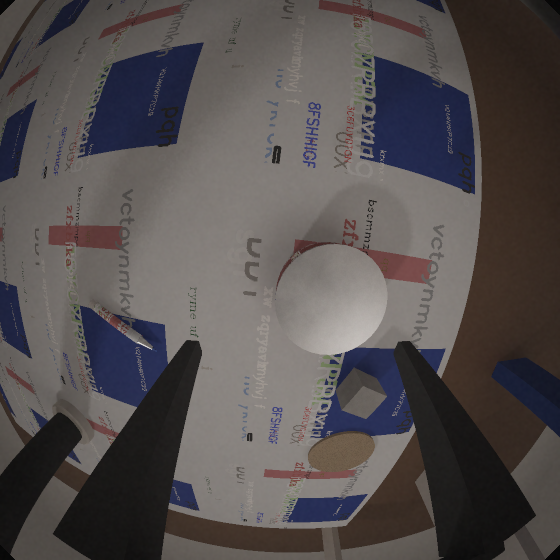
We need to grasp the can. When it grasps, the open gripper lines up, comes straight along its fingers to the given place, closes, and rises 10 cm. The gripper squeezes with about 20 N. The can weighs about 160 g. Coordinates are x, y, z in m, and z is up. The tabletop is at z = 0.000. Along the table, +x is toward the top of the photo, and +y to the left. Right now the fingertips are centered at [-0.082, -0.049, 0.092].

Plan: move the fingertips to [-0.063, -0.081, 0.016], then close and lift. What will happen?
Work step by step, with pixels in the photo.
Open fingertips: [270, 280] and [393, 282]
Their height above the table: 0.016 m
Way in: clear.
The fingers overlap it by 0.022 m from their tips.
Width at the pads: 0.084 m
Once gripped, the pads press on it head-on.
Weight: about 160 g
Center of mass: [329, 296]
The pads can hold that.
Answer: It's held firmly, and lifts cleanly.
